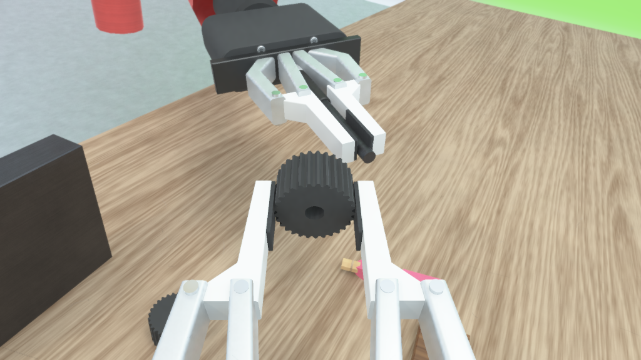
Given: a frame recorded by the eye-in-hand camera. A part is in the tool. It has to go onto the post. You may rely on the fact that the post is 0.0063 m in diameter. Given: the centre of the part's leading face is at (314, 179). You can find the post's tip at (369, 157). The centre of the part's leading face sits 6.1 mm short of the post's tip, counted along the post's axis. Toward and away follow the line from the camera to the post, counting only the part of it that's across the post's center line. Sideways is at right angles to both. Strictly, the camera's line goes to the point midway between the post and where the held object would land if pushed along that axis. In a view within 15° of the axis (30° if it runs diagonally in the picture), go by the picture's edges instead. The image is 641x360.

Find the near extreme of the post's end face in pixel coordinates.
(366, 153)
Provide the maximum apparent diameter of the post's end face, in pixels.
14
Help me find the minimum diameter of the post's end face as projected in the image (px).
9
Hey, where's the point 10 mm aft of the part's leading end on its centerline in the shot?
(314, 197)
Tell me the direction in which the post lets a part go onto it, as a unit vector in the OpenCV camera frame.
[-0.39, -0.60, 0.70]
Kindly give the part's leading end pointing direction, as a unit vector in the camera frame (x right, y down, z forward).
[-0.01, -0.69, 0.72]
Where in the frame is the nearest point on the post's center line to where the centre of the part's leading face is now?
(376, 165)
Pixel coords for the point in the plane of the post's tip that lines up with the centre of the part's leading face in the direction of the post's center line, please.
(309, 171)
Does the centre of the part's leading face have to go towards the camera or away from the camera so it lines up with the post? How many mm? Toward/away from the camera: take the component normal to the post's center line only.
15.8 mm away
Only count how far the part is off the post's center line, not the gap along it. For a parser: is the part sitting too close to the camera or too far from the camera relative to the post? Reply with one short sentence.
It is too close to the camera.
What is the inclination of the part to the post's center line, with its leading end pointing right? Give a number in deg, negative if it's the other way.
21
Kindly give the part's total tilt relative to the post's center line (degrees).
23
